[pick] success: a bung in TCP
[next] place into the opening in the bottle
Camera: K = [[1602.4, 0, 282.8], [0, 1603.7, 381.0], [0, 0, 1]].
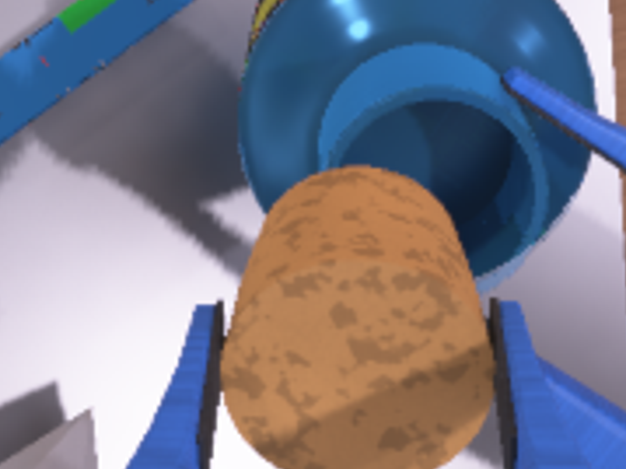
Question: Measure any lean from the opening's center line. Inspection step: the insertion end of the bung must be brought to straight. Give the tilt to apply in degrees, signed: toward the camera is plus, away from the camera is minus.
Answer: -10°

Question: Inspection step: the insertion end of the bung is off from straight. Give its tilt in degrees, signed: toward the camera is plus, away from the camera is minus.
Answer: 10°

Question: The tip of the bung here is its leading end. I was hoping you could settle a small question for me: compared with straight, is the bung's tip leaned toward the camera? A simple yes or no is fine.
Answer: Yes

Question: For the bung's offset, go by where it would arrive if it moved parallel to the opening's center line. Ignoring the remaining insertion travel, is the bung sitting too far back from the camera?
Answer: No.

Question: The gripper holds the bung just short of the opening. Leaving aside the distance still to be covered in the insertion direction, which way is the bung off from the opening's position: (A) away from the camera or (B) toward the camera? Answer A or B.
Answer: B

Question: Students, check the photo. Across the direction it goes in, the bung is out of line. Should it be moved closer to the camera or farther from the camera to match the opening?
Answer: Farther

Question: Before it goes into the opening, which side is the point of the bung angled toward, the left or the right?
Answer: It's angled toward the right.

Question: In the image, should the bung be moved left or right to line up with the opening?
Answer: Right
